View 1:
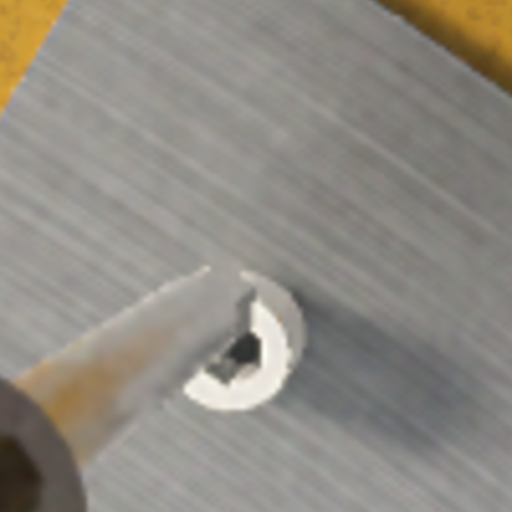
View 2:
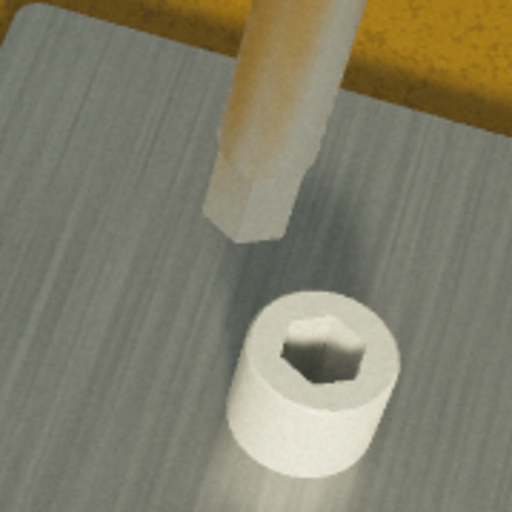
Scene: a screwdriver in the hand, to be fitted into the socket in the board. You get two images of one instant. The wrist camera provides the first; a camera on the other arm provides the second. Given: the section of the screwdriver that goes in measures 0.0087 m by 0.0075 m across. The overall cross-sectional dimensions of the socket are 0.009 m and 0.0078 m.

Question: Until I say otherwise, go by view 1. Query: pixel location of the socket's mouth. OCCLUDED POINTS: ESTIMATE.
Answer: (228, 352)
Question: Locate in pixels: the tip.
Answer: (220, 301)
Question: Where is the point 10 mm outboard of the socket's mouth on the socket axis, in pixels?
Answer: (212, 373)
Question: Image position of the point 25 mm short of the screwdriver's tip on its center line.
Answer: (151, 351)
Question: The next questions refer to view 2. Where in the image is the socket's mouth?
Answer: (323, 350)
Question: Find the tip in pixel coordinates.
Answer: (247, 210)
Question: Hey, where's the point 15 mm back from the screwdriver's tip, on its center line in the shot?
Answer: (278, 104)
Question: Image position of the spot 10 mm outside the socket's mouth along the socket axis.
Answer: (345, 288)
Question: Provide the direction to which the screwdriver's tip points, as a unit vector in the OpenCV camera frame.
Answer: [-0.04, 0.46, 0.89]
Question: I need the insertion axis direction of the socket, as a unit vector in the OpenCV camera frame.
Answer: [-0.06, 0.51, 0.86]
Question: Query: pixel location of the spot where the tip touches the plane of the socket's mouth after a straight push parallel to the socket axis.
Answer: (209, 344)
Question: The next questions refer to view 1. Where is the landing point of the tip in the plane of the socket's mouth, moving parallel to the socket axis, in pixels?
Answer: (254, 265)
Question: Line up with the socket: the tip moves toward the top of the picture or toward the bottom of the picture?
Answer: down
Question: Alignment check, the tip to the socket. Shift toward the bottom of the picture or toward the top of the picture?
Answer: down
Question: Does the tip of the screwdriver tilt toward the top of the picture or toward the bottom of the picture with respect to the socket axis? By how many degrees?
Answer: 1 degree down
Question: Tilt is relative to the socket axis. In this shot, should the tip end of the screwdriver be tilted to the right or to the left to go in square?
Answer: It should be tilted to the left.
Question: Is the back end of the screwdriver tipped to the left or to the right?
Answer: left
